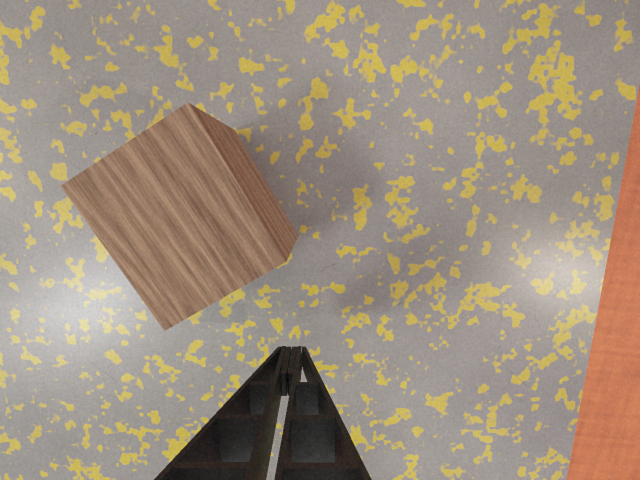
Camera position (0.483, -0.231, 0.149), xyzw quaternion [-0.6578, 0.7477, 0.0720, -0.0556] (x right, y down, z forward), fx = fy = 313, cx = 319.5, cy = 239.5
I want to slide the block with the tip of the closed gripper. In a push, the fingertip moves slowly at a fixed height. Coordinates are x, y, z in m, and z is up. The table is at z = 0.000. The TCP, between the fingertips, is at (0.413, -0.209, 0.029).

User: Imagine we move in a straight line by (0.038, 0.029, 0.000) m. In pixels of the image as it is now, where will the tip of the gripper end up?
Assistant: (206, 278)

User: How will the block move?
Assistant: It slides, and turns clockwise by about 20° (seen from above).
